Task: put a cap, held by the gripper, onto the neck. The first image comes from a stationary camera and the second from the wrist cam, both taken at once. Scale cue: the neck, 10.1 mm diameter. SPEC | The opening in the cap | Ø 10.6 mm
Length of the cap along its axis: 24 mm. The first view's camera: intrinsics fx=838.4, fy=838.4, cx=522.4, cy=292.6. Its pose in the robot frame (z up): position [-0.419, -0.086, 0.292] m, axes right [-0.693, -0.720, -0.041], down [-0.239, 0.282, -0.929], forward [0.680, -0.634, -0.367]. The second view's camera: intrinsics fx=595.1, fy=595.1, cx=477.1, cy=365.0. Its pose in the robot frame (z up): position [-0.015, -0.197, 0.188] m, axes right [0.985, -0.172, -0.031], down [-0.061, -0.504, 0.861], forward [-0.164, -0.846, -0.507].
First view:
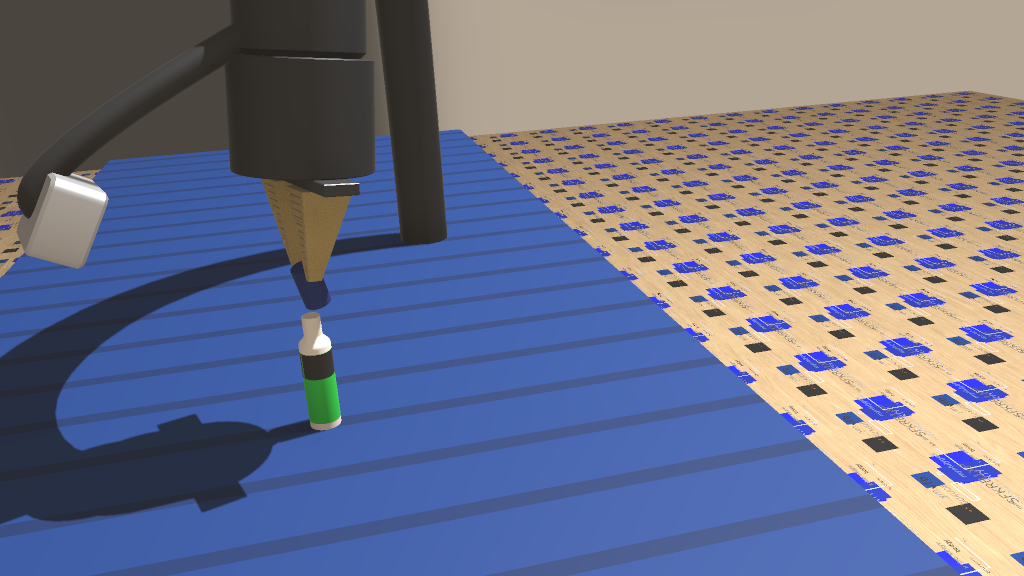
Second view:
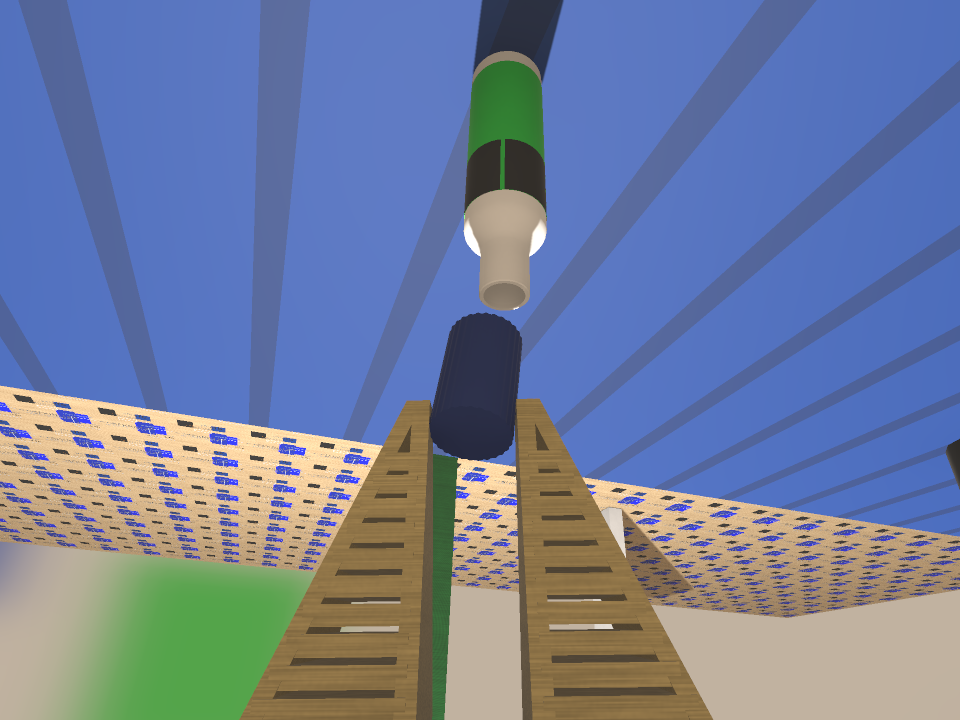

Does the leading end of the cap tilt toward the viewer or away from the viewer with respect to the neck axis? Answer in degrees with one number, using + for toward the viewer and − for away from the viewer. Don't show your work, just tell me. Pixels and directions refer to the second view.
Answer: -15
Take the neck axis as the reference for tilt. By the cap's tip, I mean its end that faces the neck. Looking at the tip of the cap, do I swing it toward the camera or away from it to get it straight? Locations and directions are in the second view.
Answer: Toward
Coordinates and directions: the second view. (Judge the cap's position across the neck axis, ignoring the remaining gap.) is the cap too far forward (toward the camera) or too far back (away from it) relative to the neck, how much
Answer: too far back, 4 mm
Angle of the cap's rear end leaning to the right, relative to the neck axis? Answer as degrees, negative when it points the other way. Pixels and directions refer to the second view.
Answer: -5
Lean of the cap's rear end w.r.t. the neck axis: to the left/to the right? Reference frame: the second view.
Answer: left
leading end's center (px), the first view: (318, 302)
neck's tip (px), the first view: (310, 315)
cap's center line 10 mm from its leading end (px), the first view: (312, 287)
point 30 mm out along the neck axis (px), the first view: (302, 264)
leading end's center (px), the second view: (485, 341)
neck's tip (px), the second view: (504, 296)
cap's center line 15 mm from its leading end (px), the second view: (476, 397)
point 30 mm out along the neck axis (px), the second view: (502, 436)
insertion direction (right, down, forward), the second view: [0.03, -0.86, 0.51]
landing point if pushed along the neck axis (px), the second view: (486, 308)
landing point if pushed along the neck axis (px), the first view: (320, 315)
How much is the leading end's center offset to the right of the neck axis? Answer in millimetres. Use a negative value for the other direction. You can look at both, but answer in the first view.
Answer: 5
